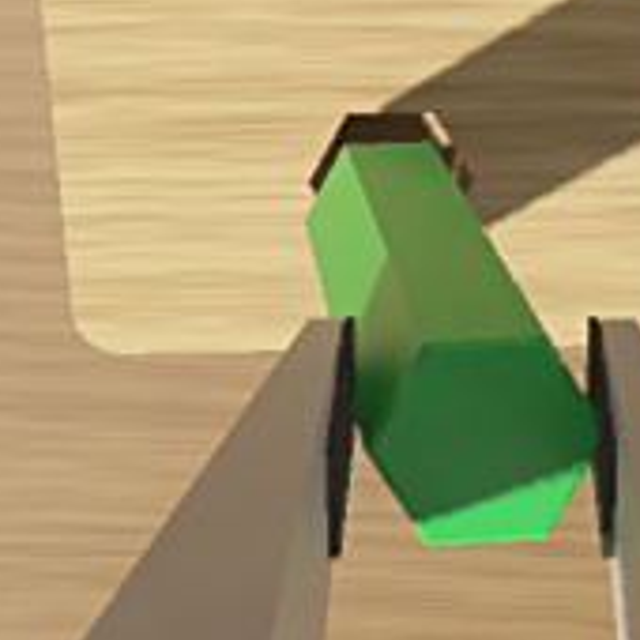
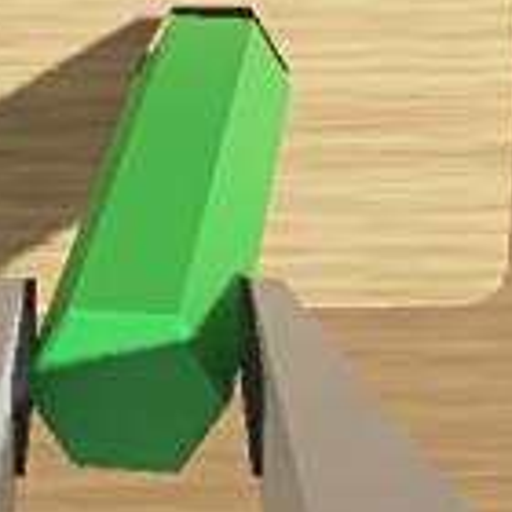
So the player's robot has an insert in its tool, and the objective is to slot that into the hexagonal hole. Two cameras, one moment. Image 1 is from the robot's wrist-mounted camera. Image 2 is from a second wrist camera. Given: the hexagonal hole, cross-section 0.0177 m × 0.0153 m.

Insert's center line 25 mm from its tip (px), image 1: x=418, y=283
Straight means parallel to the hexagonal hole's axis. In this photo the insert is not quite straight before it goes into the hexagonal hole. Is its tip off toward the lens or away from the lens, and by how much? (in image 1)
Away from the lens, 8°
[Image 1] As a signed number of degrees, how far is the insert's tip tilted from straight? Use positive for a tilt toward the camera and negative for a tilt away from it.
-8°
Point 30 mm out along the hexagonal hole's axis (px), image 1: x=378, y=299
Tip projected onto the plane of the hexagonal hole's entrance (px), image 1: x=391, y=189
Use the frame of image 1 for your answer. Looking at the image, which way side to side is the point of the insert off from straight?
Left
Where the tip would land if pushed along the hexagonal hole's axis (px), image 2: x=211, y=63
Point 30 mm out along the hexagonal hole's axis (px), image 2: x=223, y=151
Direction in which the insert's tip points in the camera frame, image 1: [-0.14, -0.22, 0.96]
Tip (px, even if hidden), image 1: x=389, y=214
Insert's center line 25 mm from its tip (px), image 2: x=185, y=179
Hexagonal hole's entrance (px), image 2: x=211, y=71
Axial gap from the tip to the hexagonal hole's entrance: 0.0071 m
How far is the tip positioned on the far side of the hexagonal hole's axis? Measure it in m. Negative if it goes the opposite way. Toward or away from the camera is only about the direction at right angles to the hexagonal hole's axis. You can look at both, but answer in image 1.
0.0009
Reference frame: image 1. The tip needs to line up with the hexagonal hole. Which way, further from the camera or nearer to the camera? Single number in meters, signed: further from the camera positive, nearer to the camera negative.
-0.0009
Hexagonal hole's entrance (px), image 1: x=391, y=181
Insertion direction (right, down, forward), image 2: [-0.01, -0.35, 0.94]
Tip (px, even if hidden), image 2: x=213, y=80
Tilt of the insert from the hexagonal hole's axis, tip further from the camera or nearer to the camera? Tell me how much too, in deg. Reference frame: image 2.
6° nearer
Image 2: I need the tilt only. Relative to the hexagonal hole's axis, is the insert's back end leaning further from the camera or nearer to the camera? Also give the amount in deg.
6° further
